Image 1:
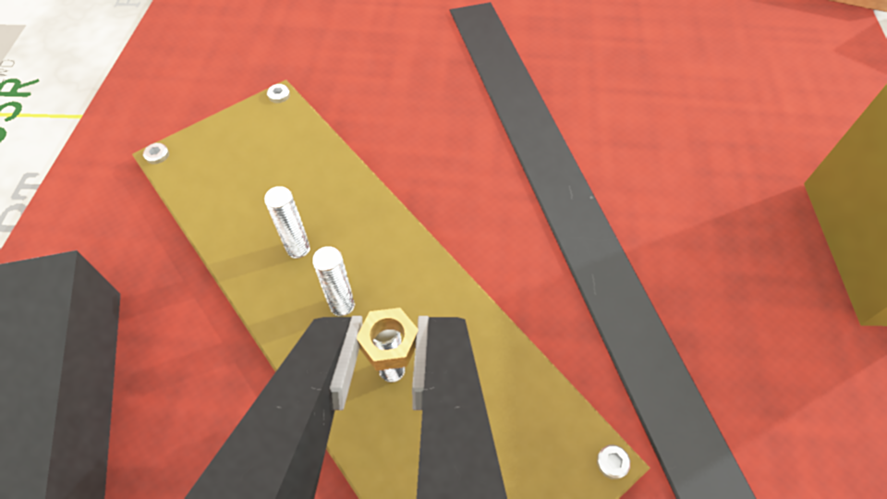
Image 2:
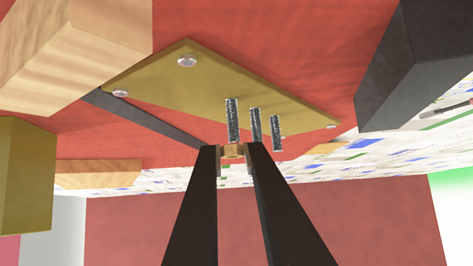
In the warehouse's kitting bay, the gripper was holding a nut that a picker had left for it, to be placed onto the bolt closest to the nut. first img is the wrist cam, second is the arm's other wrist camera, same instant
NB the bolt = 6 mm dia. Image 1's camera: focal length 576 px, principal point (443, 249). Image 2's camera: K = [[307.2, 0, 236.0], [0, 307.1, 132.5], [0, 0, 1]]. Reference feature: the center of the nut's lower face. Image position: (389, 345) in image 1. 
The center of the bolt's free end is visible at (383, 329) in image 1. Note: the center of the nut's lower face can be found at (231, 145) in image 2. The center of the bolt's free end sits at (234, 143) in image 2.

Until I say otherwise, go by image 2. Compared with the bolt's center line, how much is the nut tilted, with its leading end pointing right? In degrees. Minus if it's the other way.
0
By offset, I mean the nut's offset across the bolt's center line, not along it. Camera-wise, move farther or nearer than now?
Farther
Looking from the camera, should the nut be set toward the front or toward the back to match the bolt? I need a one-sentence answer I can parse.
It should be set toward the back.
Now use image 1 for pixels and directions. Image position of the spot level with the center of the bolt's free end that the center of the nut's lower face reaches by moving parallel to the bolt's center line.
(390, 349)
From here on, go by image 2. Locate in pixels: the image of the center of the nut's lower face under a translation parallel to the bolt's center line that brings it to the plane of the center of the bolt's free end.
(231, 141)
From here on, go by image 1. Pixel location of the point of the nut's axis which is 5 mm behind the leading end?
(387, 333)
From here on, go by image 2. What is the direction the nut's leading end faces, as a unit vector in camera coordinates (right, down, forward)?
[-0.07, -0.97, 0.23]
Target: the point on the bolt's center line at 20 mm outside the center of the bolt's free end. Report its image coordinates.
(237, 186)
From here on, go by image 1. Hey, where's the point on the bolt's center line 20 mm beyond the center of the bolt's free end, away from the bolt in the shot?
(372, 277)
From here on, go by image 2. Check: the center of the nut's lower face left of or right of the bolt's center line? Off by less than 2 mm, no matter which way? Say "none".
none
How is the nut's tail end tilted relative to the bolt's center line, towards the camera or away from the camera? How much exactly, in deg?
0°
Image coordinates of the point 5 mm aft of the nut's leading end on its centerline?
(232, 156)
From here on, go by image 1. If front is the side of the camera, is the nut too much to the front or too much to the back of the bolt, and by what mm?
Too much to the front, 4.4 mm.
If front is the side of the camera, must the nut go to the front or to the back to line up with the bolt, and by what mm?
To the back, 4.4 mm.
